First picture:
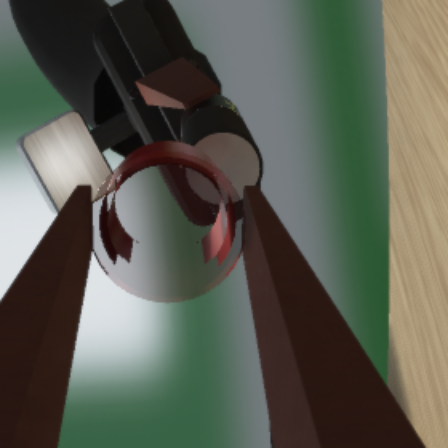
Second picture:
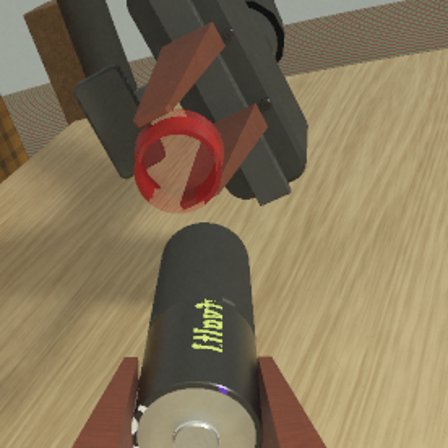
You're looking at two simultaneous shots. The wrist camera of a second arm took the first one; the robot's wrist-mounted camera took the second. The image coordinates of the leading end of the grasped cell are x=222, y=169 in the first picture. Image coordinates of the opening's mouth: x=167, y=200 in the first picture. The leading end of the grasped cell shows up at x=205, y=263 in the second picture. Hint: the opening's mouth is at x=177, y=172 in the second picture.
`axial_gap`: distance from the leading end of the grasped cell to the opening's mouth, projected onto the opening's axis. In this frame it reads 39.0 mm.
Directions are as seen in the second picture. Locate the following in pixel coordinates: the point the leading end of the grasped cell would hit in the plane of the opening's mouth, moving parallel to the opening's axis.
x=203, y=212

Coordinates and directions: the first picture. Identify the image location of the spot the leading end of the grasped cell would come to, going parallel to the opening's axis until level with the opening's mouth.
x=236, y=203

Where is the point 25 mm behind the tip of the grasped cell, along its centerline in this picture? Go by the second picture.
x=202, y=310

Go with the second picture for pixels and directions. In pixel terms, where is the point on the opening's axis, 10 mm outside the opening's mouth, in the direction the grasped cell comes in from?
x=177, y=181

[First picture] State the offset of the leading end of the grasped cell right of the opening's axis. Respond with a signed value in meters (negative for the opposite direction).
0.014

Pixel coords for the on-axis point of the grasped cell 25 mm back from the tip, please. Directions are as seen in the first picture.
x=217, y=149

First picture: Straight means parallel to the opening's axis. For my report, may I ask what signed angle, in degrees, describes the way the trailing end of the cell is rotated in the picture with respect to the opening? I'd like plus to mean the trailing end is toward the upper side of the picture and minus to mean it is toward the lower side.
+2°

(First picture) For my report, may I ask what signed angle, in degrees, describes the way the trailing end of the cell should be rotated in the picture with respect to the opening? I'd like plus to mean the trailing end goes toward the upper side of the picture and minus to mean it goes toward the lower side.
-2°

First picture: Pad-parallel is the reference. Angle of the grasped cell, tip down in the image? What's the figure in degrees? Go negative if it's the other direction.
2
